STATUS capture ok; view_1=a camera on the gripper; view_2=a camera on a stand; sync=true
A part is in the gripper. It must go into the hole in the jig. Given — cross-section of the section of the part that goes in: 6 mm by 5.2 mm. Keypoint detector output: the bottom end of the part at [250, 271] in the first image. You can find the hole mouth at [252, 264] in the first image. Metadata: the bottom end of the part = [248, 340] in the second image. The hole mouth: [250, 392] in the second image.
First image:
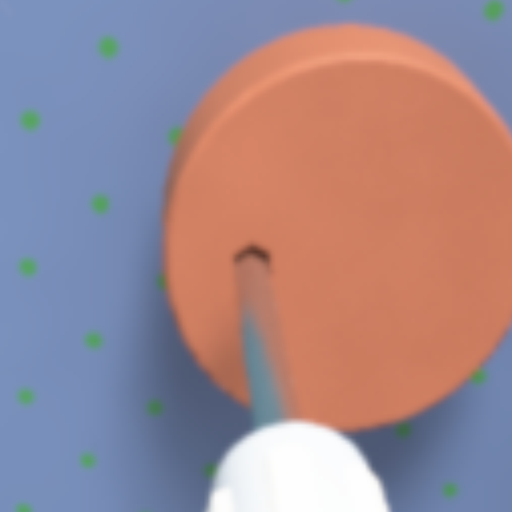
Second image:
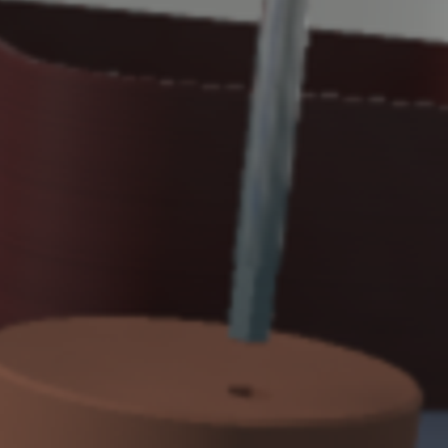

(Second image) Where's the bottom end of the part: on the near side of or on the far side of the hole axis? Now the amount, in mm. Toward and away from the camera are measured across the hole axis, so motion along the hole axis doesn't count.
1.3 mm to the near side
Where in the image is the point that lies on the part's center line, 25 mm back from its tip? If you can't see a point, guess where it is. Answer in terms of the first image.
[261, 333]
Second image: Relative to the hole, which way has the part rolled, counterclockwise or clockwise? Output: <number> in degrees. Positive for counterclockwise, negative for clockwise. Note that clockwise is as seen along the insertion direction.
-1
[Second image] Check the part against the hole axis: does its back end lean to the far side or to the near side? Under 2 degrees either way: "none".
none
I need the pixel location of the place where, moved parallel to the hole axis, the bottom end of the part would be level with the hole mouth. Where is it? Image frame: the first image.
[247, 256]
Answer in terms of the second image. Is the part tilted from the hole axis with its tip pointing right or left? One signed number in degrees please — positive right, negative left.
0
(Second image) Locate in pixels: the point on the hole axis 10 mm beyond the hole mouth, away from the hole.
[258, 318]
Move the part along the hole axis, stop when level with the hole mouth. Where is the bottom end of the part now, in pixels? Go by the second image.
[242, 394]
